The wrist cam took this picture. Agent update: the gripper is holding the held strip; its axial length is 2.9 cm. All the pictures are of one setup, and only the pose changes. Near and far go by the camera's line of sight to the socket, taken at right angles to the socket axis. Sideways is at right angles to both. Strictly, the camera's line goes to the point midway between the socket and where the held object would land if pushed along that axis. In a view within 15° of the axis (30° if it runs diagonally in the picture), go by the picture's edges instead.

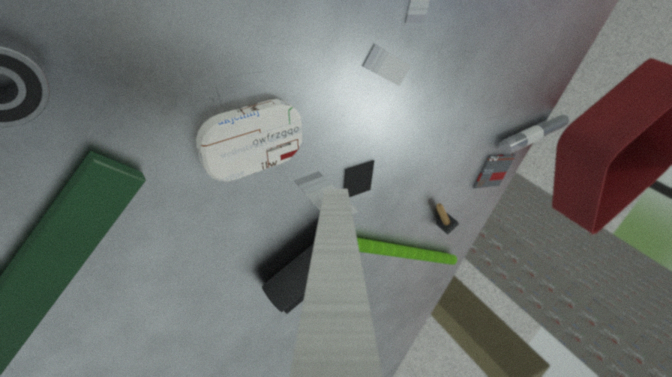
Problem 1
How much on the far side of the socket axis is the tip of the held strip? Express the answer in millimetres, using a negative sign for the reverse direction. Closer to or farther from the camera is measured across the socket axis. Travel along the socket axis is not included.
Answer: 0.0

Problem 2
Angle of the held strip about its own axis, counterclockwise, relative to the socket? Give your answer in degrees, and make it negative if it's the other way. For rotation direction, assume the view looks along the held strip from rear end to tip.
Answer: 0

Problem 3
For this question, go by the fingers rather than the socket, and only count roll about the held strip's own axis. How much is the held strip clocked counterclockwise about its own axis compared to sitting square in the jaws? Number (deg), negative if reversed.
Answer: 0
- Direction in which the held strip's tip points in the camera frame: [-0.53, -0.54, 0.65]

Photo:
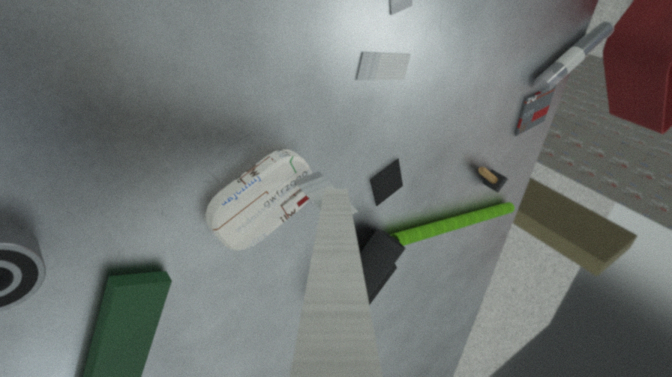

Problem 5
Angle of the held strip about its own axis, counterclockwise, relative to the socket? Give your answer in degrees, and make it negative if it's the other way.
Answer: -19

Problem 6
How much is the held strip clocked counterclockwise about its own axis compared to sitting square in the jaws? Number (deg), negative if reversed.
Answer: 0
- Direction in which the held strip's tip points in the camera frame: [-0.53, -0.54, 0.65]

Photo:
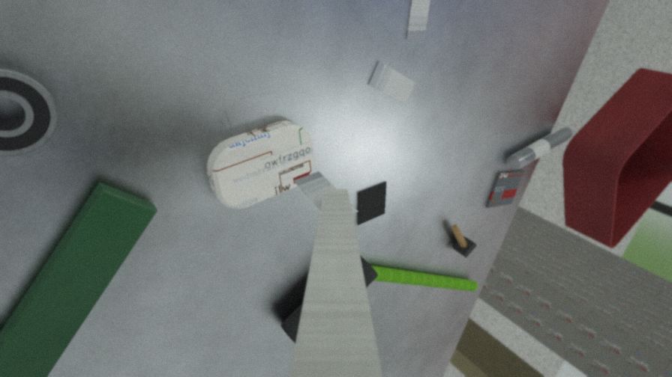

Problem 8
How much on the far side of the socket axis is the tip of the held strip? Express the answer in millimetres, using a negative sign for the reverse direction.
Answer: -2.2

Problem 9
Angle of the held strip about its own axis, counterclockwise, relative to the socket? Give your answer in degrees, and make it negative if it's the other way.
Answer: 1

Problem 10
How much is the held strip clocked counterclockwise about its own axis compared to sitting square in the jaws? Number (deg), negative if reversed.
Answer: 0
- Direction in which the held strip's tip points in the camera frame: [-0.53, -0.54, 0.65]

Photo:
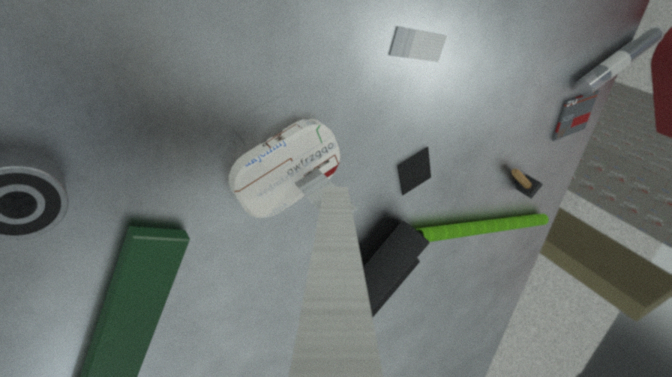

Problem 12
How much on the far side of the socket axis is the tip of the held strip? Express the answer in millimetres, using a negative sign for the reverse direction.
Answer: -1.5

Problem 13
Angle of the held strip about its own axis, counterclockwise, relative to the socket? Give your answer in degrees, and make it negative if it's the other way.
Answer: -3

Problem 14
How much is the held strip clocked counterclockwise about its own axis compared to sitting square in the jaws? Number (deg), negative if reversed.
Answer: 14
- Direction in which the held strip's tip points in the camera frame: [-0.53, -0.54, 0.65]

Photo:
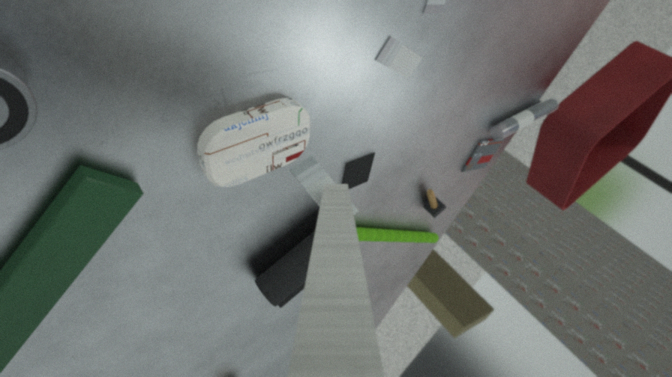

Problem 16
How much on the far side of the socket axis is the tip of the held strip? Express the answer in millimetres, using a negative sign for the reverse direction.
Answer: -4.9

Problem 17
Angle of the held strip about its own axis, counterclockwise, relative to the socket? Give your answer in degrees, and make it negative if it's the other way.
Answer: 0

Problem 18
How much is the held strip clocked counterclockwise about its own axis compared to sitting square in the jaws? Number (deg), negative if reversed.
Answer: 4
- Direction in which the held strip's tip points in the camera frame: [-0.64, -0.75, 0.17]

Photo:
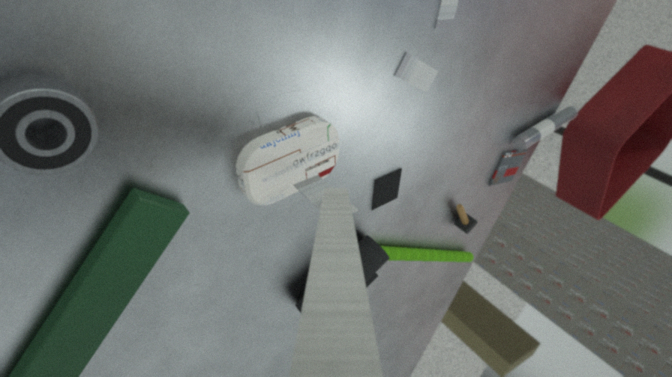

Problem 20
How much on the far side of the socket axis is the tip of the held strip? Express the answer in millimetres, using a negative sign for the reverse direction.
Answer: -6.4

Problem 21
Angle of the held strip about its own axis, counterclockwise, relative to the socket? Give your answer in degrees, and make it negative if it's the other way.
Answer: -1

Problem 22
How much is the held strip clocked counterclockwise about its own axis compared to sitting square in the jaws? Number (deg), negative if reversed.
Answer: 0
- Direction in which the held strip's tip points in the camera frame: [-0.56, -0.47, 0.68]

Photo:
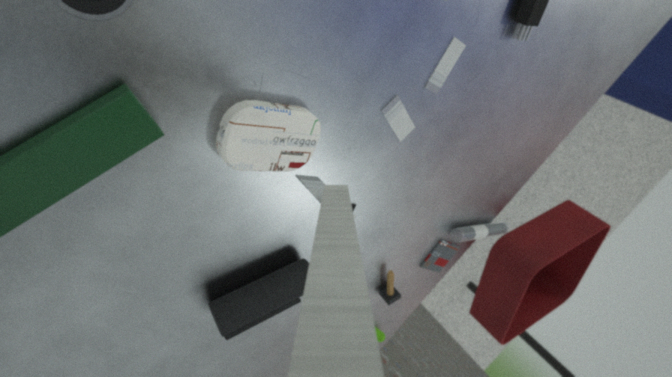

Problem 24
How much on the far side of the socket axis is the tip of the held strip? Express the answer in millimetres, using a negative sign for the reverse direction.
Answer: -4.9

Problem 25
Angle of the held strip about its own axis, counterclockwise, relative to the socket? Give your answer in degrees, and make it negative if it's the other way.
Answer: -4

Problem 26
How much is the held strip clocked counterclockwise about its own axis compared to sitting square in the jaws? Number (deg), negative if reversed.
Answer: -28
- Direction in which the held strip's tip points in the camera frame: [-0.53, -0.55, 0.65]

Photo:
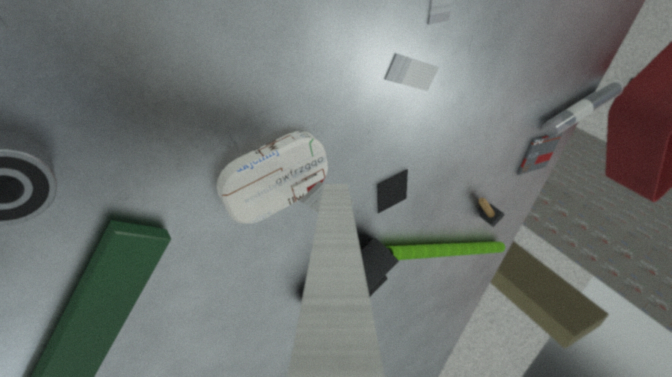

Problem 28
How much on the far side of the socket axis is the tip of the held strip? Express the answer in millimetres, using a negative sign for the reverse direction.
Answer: 3.2

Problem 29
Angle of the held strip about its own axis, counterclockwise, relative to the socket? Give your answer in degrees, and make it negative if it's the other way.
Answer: 17

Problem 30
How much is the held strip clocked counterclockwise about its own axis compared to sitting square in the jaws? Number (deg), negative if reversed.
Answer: 26
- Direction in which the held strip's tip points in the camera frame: [-0.47, -0.26, 0.84]
